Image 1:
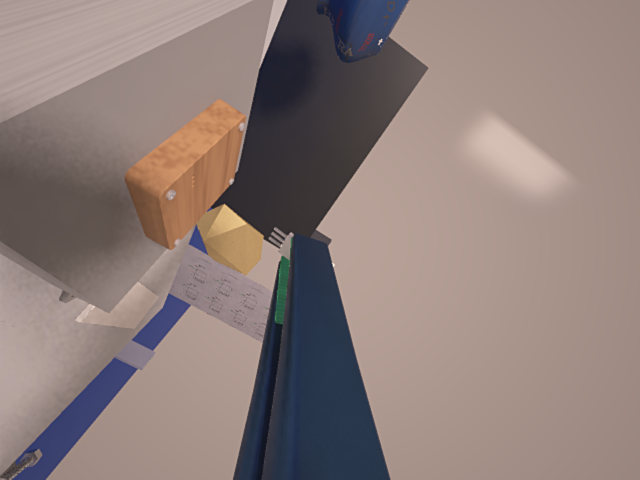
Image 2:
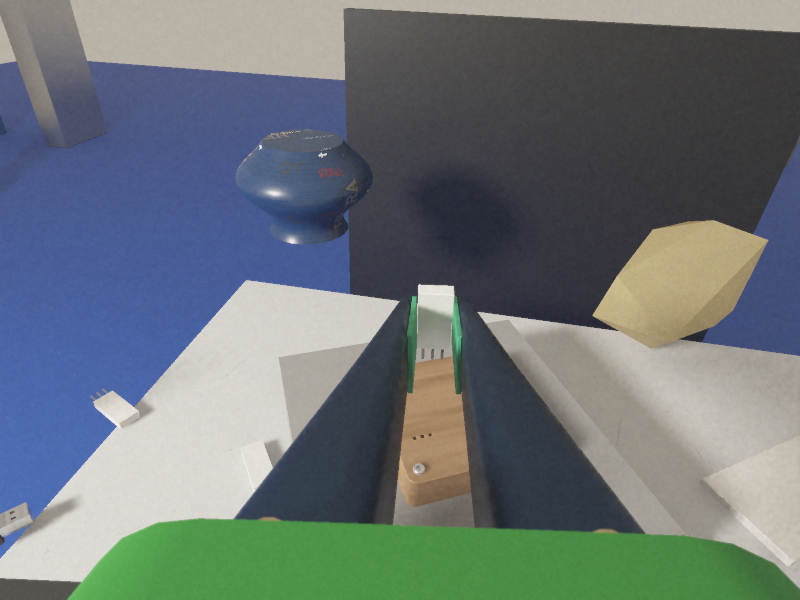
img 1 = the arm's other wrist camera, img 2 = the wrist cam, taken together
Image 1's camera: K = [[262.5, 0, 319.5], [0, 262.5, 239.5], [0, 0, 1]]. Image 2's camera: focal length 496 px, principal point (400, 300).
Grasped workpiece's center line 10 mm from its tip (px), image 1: (288, 244)
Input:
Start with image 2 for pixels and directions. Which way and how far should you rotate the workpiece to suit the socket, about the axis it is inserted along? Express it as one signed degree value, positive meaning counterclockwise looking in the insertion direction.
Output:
+21°
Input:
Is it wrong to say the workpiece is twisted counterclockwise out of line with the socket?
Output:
Yes
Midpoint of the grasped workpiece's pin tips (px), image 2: (432, 358)
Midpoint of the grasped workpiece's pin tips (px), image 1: (271, 233)
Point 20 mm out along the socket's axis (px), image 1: (230, 203)
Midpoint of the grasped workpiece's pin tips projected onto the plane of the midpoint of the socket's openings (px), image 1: (190, 183)
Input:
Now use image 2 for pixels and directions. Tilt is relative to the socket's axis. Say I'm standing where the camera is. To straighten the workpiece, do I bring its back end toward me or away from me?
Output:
Away
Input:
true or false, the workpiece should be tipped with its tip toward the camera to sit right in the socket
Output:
true
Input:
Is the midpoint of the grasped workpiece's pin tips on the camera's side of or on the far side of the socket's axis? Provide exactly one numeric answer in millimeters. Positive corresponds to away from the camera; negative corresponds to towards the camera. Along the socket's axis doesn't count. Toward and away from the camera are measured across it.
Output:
-2.0
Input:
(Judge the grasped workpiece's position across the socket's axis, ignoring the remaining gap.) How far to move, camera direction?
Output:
2.0 mm away from the camera.
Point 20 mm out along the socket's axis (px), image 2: (425, 402)
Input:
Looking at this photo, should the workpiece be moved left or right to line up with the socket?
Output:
It should be moved left.
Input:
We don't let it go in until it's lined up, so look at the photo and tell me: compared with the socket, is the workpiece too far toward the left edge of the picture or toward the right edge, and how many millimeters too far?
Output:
Toward the right edge, 0.9 mm
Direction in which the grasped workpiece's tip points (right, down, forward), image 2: [0.01, 0.72, 0.69]
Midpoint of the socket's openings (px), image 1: (193, 180)
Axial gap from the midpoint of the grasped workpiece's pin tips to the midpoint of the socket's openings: 44.8 mm
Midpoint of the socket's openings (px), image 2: (422, 436)
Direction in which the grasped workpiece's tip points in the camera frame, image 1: [-0.81, -0.59, 0.02]
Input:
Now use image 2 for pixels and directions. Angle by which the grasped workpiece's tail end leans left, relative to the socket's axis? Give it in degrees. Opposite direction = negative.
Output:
1
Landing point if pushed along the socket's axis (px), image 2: (424, 440)
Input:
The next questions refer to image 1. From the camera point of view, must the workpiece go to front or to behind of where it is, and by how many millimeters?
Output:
To behind, 1.1 mm
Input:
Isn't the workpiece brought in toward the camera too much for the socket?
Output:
Yes
